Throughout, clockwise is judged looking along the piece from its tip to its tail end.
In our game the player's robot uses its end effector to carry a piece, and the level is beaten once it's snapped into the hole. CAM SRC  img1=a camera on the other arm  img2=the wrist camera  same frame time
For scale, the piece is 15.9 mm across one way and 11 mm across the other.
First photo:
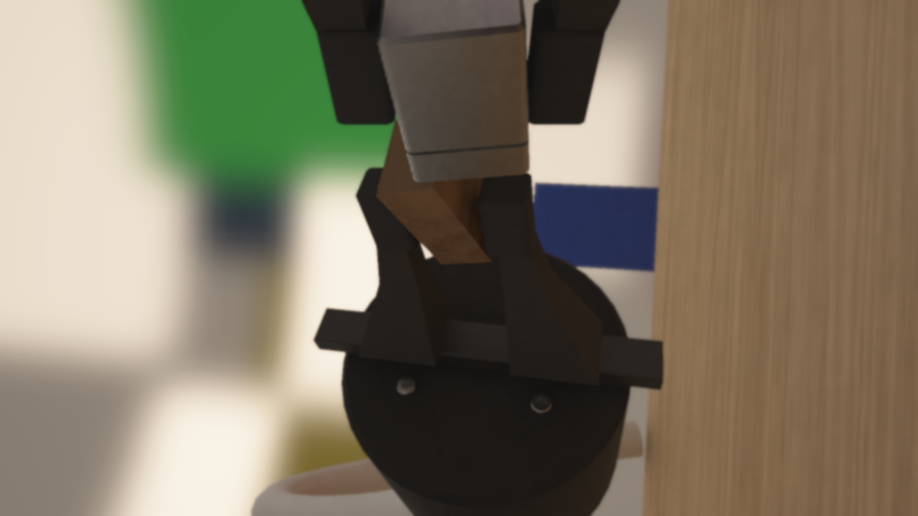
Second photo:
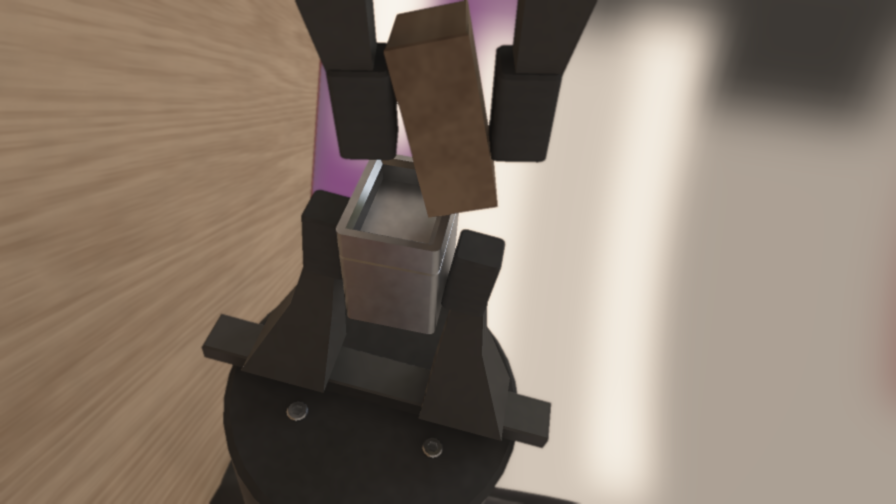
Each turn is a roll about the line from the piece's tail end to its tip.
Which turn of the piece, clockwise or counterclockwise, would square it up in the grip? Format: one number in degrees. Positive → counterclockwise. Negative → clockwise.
-1.3
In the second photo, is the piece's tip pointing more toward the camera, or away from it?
away
